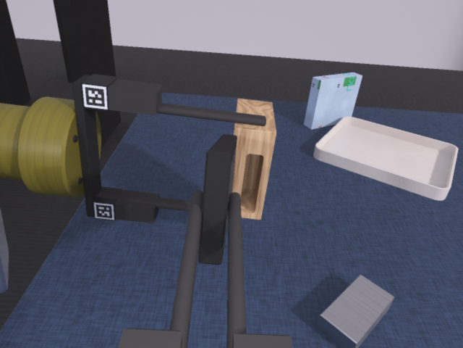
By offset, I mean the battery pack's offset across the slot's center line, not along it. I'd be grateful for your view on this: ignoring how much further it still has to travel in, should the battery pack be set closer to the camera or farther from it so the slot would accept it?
farther
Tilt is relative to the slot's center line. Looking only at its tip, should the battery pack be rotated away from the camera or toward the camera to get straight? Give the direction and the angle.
Toward the camera, 20°
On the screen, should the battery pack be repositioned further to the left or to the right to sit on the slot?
It should be repositioned further to the right.
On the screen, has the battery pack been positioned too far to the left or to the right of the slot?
It has been positioned too far to the left.
